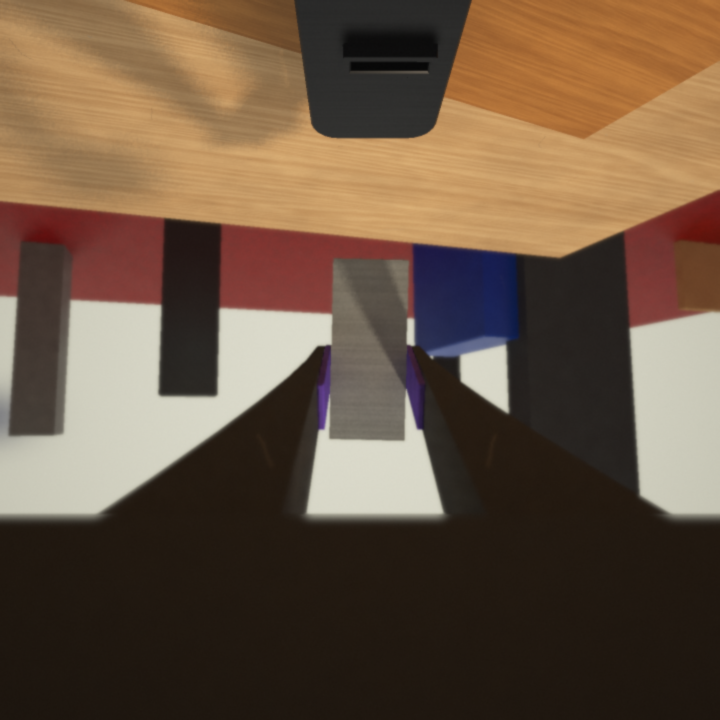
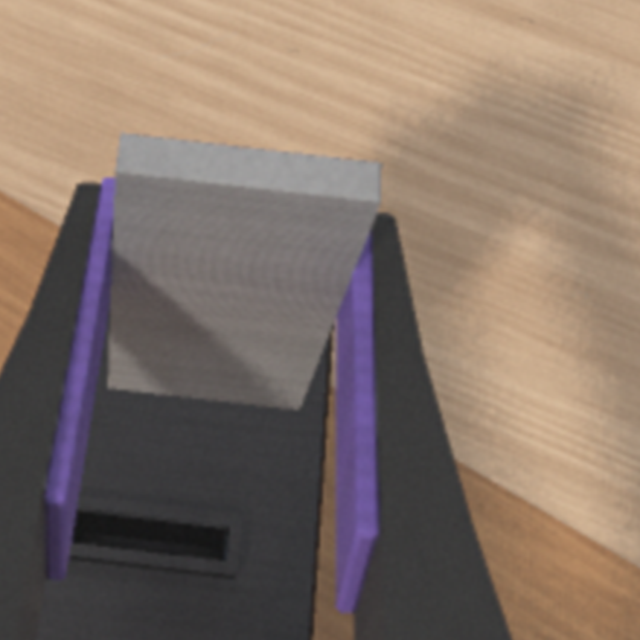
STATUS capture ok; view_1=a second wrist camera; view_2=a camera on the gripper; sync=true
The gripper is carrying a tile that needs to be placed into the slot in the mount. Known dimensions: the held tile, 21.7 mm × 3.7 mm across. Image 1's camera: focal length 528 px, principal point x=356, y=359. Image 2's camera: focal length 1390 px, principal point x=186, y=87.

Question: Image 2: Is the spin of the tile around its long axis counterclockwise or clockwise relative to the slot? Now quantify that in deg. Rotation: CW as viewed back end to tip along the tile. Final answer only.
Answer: 1 degree counterclockwise
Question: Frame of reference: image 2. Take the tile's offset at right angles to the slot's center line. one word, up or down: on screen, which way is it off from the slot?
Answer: up
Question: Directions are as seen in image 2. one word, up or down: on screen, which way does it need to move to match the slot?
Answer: down
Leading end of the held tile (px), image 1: x=370, y=260
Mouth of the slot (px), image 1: x=389, y=67
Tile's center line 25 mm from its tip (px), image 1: x=368, y=345
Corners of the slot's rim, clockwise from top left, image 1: x=350, y=62, x=429, y=62, x=427, y=72, x=350, y=72
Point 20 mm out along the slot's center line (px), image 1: x=390, y=134
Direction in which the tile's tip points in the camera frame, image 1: [0.02, -1.00, 0.01]
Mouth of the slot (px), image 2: x=149, y=533
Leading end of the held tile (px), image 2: x=204, y=383
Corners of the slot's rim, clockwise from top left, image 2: x=75, y=510, x=226, y=528, x=223, y=558, x=71, y=539
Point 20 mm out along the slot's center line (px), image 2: x=148, y=510
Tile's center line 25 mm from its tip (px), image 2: x=222, y=297
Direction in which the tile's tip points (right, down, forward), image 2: [-0.06, 0.52, 0.85]
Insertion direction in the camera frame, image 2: [-0.02, 0.44, 0.90]
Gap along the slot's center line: 53.5 mm
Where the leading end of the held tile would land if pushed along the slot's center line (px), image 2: x=193, y=475
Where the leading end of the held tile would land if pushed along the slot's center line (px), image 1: x=369, y=87
